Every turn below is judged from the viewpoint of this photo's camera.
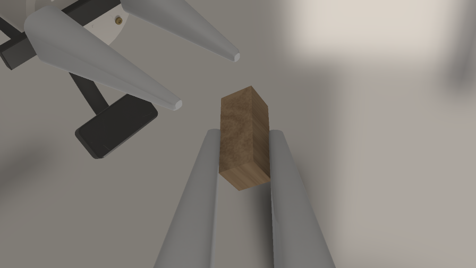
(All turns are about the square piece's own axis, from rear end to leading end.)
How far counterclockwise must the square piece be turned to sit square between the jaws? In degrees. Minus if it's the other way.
-31.2
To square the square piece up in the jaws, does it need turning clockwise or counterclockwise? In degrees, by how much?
31.2 degrees clockwise
